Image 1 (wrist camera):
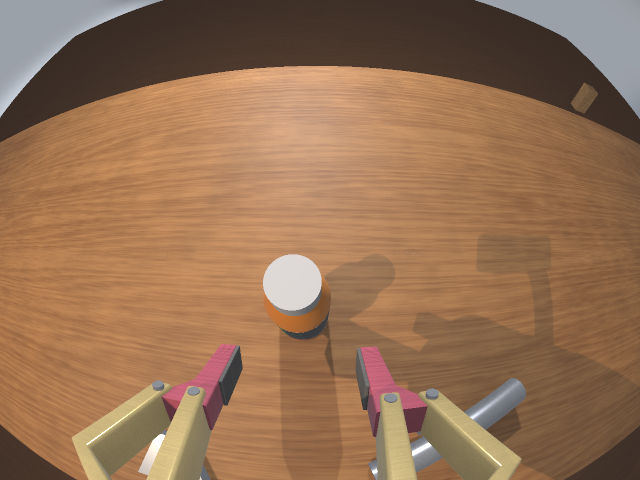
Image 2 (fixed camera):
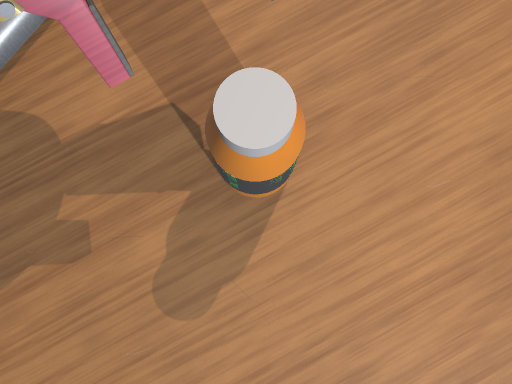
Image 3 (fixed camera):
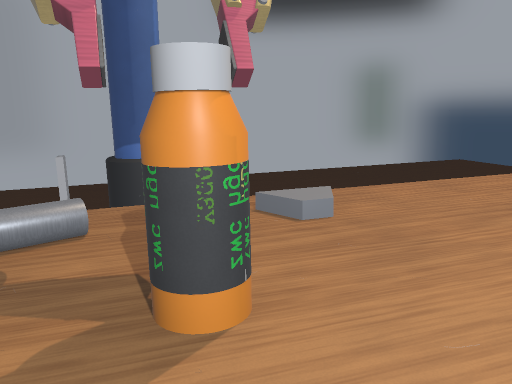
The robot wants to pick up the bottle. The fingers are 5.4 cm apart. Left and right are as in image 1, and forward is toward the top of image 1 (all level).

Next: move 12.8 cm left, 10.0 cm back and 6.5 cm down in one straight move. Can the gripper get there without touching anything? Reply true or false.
true
